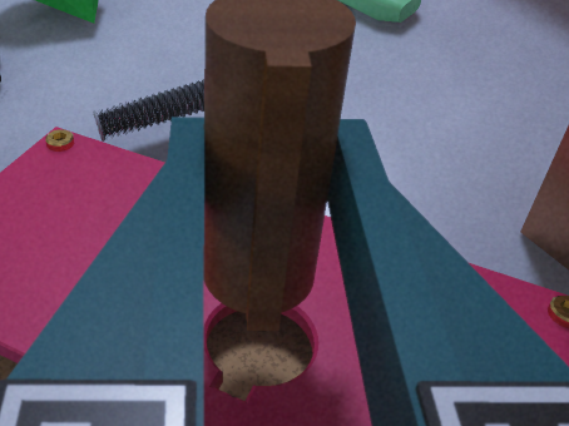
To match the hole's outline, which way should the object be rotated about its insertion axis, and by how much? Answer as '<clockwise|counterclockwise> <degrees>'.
clockwise 27
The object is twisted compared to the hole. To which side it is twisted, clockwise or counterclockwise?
Counterclockwise
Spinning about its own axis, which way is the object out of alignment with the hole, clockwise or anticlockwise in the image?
It's out anticlockwise.
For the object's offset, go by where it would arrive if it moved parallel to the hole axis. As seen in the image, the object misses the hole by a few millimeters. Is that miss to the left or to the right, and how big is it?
To the left, 1.3 mm
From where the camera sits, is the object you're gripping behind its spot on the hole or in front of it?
Behind
